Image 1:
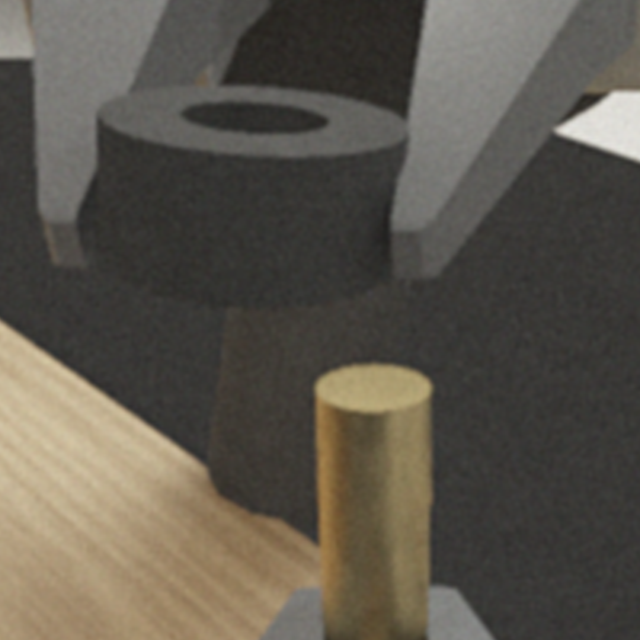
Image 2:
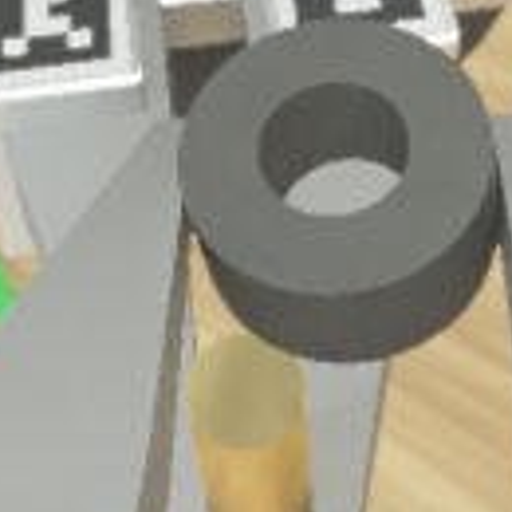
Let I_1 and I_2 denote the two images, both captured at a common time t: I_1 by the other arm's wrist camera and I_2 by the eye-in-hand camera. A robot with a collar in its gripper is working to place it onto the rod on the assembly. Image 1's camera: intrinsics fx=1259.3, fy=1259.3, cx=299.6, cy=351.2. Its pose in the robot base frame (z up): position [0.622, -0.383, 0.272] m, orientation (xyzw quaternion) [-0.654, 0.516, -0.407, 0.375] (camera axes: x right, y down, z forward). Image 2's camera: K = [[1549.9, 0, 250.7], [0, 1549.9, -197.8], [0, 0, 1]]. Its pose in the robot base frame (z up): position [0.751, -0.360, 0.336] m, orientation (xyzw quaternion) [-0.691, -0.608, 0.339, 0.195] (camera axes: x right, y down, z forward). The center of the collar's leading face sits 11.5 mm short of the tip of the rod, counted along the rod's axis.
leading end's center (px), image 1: (247, 257)
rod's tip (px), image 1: (373, 387)
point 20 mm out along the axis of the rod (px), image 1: (370, 109)
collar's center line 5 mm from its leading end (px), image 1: (251, 182)
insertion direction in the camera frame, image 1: [0.03, 0.93, 0.37]
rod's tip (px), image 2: (245, 390)
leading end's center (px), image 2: (349, 222)
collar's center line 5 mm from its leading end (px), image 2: (340, 182)
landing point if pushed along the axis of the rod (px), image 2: (350, 305)
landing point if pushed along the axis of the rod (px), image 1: (255, 417)
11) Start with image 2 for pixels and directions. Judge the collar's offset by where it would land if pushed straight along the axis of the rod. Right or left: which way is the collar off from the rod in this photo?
It's off to the right.
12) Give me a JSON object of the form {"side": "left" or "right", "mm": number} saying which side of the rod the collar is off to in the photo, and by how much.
{"side": "right", "mm": 8}
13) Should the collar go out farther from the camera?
No
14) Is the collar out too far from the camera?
Yes
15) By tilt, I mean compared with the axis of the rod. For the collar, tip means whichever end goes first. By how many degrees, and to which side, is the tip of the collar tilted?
5.5° to the right
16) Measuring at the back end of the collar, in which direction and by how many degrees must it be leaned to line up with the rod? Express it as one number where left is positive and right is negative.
-5.5°
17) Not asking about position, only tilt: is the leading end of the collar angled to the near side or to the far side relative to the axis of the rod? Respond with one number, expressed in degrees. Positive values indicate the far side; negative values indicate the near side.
-0.4
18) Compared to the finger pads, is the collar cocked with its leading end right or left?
right
